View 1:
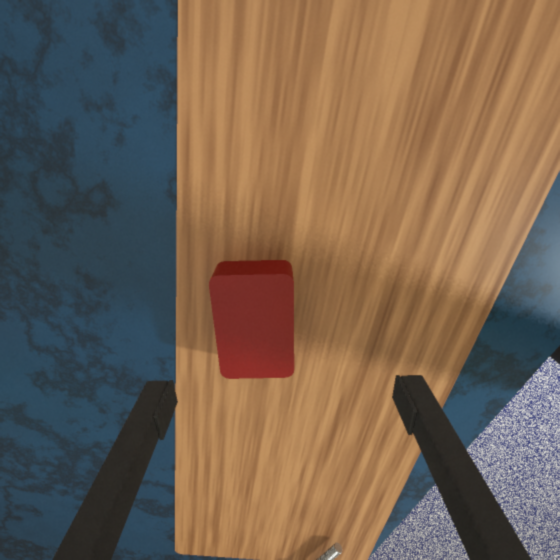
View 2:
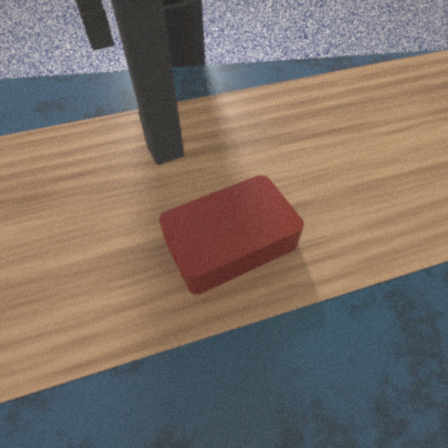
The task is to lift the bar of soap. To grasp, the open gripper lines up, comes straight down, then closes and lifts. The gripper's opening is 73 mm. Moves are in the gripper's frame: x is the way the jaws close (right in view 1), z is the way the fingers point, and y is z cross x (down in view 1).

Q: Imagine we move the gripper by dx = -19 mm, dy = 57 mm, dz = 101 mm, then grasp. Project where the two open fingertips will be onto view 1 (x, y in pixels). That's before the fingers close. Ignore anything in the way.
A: (204, 346) and (308, 343)

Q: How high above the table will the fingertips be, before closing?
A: 10 mm

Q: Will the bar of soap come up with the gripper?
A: Yes.

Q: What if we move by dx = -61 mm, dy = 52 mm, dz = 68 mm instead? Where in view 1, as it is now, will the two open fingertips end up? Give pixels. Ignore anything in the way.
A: (121, 375) and (242, 372)

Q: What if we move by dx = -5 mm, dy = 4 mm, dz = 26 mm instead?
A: (183, 353) and (358, 349)
